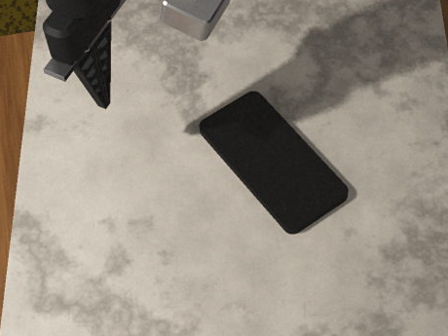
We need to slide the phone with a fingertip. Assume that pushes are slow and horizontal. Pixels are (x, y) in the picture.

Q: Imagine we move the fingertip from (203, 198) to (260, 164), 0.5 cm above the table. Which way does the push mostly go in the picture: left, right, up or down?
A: right

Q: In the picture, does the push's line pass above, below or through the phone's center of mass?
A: Through it

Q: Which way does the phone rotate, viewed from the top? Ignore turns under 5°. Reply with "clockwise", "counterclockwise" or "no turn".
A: no turn
